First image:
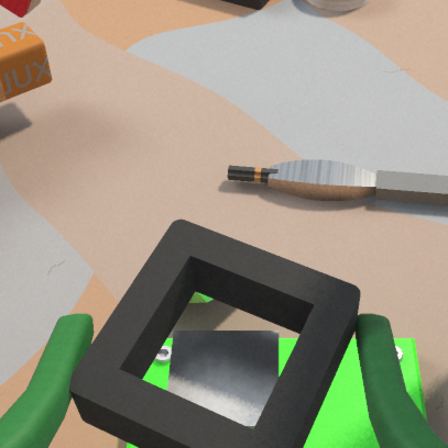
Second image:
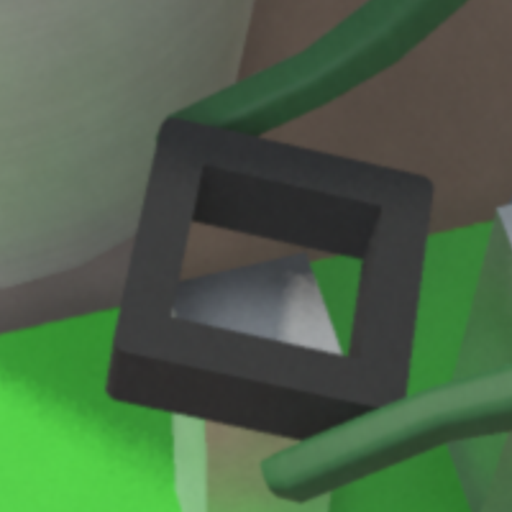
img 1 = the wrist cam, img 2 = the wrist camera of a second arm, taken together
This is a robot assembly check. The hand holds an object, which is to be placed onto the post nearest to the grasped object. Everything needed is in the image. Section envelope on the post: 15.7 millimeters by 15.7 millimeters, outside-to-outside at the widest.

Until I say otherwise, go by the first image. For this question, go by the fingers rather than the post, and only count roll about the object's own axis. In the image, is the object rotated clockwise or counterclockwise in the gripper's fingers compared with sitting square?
clockwise
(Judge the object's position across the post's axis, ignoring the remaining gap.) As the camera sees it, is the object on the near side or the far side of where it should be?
the near side
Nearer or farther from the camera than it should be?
nearer
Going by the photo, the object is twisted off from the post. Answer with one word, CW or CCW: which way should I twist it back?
CCW
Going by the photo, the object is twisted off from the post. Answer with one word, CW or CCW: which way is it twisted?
CW
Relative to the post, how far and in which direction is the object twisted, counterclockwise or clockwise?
It's twisted 25° clockwise.
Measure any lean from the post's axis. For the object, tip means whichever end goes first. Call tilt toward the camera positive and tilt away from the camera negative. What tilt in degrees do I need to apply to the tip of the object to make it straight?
+8°
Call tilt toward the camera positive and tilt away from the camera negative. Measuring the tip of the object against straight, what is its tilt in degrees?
-8°
